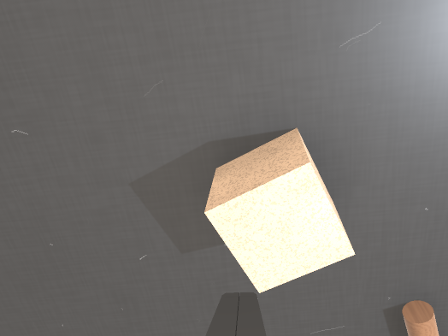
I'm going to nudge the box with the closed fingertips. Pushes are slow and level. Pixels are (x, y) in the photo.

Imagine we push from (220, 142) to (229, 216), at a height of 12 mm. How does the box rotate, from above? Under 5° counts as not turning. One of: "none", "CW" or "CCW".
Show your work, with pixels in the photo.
In the photo, it goes mostly down.
The center of mass is at (278, 207). Projected to the push's height, it's at (277, 193).
The push's line passes left of the center of mass.
Pushing down, left of the center of mass, turns it counterclockwise.
Answer: CCW
